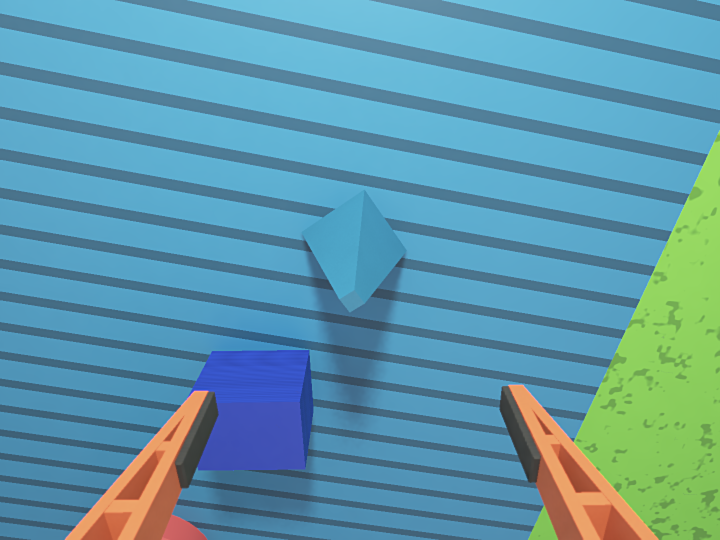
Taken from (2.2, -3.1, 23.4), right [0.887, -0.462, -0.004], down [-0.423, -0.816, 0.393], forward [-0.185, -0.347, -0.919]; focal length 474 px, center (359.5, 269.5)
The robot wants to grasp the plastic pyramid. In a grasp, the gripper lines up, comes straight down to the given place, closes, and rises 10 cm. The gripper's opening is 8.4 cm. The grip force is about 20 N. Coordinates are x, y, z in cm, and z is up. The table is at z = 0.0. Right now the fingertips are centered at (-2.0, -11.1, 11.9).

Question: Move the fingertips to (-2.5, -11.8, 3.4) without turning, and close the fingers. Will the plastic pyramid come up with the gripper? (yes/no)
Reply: no
